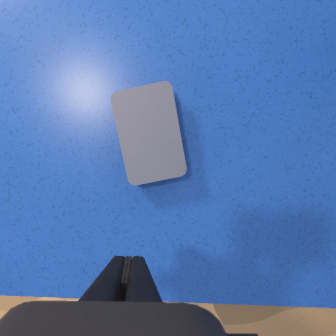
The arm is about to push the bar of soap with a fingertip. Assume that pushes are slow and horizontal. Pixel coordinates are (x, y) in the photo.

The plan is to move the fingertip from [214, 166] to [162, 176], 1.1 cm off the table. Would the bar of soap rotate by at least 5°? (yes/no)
yes

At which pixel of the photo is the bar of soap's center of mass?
[149, 135]
